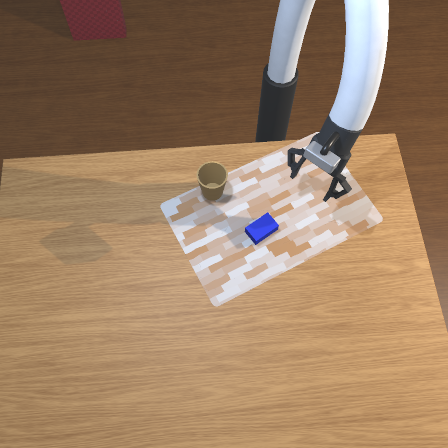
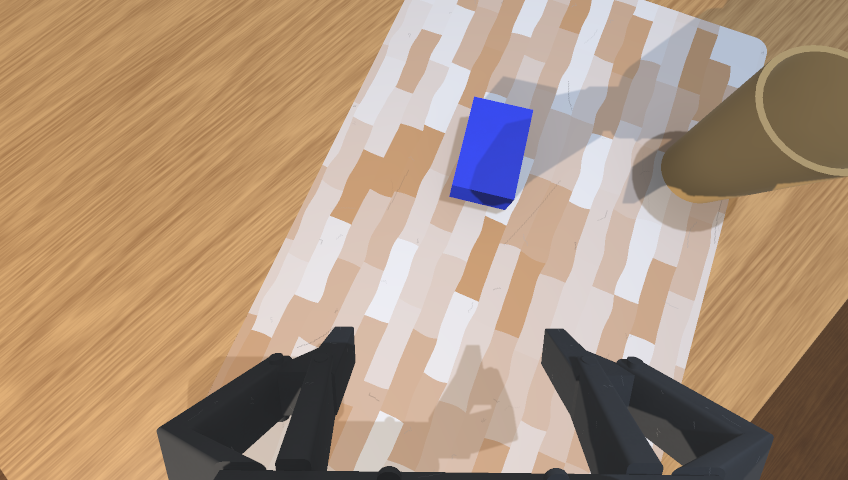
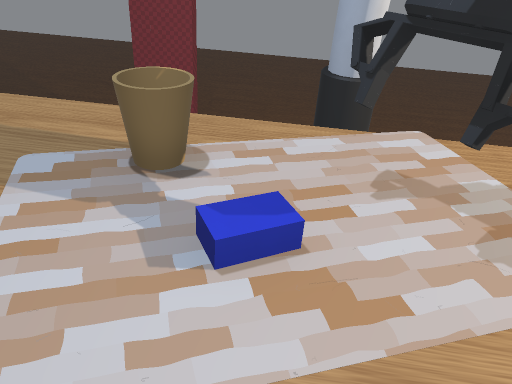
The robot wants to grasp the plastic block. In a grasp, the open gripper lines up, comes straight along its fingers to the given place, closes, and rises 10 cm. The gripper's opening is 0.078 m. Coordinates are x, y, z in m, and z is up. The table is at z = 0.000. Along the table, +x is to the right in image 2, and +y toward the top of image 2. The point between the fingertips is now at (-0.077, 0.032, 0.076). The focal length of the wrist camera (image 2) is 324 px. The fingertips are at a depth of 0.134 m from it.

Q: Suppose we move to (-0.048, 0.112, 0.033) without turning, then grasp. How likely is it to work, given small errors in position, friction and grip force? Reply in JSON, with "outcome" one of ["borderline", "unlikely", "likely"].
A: {"outcome": "unlikely"}
